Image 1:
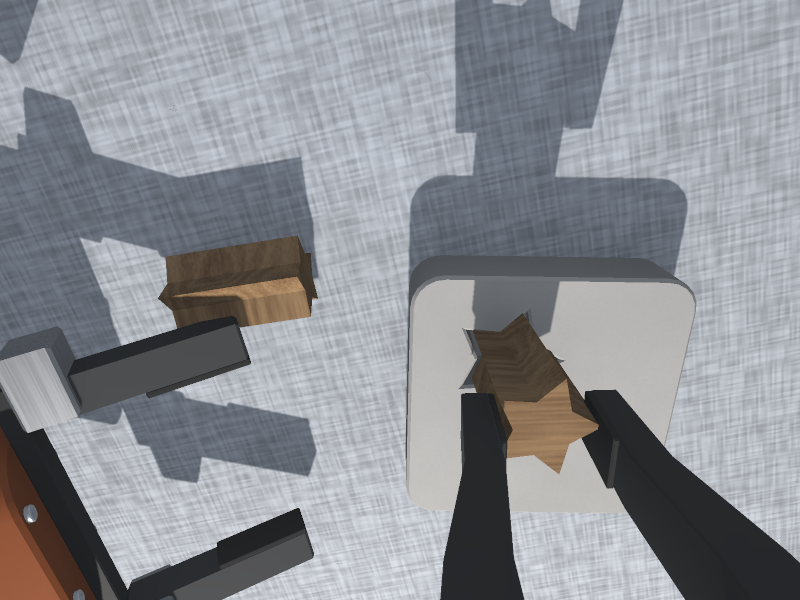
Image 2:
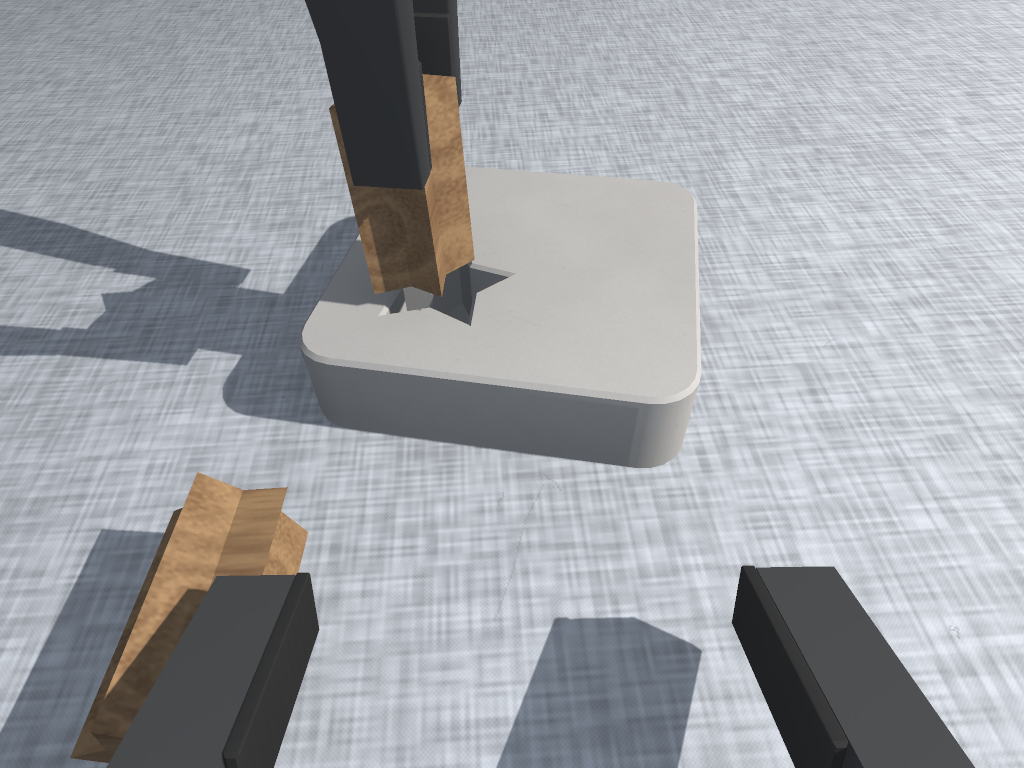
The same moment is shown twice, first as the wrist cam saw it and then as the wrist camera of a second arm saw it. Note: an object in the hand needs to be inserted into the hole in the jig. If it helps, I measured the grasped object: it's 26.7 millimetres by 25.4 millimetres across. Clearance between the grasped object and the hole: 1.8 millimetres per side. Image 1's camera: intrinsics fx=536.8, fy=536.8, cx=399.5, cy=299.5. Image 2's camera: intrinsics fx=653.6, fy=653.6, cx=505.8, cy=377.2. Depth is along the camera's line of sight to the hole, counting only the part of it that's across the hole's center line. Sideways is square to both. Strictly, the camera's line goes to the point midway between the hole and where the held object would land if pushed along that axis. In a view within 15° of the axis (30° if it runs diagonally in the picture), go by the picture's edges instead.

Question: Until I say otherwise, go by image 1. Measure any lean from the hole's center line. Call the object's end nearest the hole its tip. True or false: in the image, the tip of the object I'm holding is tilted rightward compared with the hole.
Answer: False
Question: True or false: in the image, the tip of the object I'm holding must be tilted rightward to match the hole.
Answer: True
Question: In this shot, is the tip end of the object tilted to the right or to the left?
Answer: It's tilted to the left.
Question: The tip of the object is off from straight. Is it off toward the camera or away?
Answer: away
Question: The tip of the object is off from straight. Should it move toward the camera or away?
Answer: toward
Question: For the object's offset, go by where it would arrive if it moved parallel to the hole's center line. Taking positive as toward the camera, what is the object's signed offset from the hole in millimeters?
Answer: +4.9 mm
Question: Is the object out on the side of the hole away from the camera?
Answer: No
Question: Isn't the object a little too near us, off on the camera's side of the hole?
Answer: Yes
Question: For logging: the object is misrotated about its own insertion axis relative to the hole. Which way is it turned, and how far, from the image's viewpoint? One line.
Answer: counterclockwise 3 degrees
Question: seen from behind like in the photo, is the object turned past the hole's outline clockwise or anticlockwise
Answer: anticlockwise
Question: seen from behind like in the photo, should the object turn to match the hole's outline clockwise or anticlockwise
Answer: clockwise
